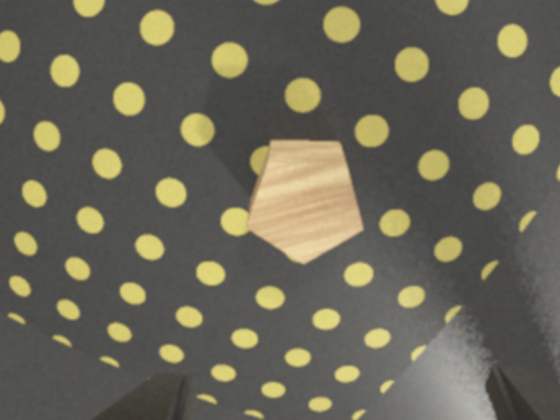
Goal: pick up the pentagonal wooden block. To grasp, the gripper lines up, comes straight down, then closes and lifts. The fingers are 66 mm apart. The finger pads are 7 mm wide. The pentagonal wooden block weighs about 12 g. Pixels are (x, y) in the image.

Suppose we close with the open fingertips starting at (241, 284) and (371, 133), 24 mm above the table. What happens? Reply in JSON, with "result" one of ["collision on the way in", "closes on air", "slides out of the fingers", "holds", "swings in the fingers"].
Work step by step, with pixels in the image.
Way in: clear.
Between the pads: nothing. They close 3 mm short of it.
Answer: {"result": "closes on air"}
